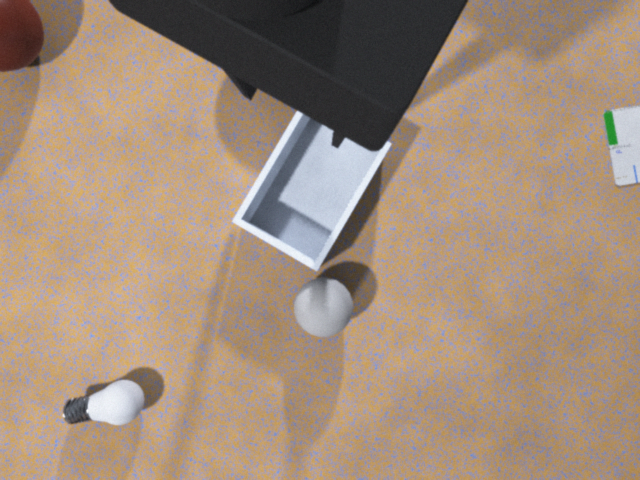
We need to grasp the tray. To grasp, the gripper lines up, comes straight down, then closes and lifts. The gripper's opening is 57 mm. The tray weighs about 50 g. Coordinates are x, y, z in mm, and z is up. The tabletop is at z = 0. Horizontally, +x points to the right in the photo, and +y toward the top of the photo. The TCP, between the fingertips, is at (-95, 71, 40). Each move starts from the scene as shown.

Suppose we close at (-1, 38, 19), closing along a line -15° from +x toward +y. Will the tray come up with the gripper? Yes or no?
No

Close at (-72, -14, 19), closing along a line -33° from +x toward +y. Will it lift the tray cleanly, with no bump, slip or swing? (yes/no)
yes

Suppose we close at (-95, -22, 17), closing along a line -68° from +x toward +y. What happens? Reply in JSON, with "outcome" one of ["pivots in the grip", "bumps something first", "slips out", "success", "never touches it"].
{"outcome": "bumps something first"}

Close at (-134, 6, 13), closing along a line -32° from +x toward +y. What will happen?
A finger hits the tray on the way in.

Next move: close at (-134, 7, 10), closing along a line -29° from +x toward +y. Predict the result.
A finger hits the tray on the way in.

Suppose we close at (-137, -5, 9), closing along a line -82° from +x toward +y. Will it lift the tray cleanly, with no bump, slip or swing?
No
